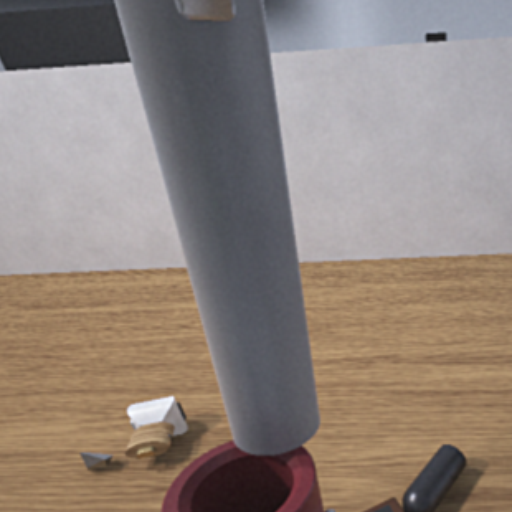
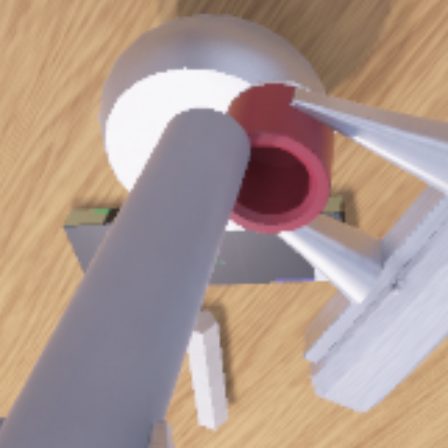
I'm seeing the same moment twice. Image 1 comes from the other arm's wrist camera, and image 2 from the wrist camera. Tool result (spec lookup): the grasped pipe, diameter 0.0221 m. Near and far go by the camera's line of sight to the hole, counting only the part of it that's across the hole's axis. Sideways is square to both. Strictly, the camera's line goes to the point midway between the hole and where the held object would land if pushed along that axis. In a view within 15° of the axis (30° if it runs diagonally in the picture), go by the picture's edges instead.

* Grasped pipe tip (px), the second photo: (206, 146)
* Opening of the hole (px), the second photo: (267, 185)
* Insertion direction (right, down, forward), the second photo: [0.00, -0.55, 0.84]
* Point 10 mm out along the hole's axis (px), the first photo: (231, 452)
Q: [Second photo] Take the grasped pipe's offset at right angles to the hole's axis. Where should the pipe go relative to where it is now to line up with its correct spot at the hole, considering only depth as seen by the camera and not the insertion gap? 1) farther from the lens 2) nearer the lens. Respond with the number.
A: 1
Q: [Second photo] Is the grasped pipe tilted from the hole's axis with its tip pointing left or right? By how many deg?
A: Right, 1.3°
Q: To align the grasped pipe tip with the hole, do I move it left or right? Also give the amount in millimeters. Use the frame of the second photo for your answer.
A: Right, 17.6 mm
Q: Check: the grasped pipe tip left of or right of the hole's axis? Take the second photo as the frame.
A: Left
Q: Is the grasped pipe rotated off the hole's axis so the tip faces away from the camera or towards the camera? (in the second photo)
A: Away
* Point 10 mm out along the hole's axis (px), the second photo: (262, 208)
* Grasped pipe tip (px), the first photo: (277, 425)
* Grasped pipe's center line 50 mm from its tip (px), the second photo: (150, 276)
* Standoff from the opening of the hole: 0.7 mm
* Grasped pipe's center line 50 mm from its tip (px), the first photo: (240, 239)
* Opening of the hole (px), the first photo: (241, 483)
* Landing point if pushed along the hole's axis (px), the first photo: (278, 427)
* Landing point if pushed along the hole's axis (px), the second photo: (207, 144)
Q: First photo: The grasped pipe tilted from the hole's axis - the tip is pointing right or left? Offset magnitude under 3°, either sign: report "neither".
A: neither
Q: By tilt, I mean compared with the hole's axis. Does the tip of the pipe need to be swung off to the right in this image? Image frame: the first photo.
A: Yes.
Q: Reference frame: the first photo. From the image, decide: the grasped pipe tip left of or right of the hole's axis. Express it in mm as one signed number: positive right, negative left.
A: 11.3
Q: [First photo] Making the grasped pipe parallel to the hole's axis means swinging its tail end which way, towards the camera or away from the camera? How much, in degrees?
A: Towards, 0.8°
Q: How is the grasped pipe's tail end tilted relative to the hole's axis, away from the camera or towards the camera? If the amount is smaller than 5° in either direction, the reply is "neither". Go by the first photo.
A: neither
